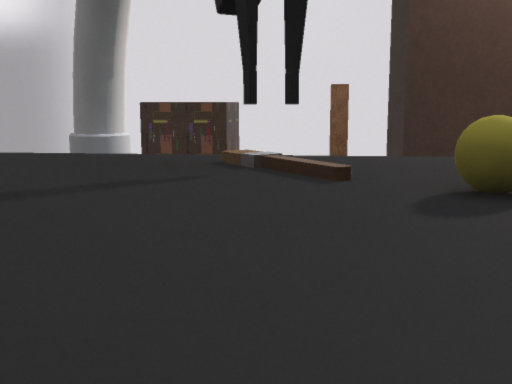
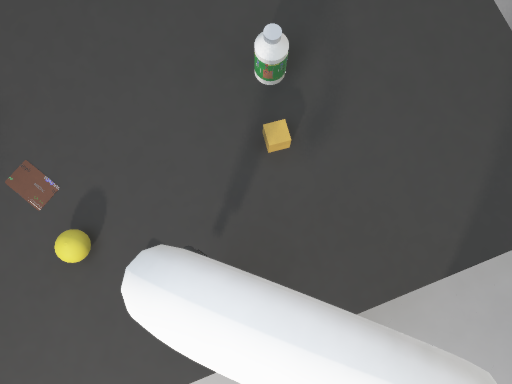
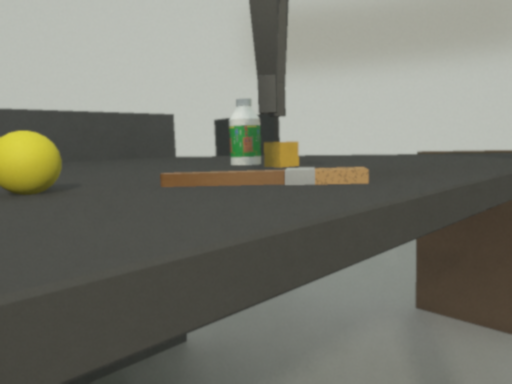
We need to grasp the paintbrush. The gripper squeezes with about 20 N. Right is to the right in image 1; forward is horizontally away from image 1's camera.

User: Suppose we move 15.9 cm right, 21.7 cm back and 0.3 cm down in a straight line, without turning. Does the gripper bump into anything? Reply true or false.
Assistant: false
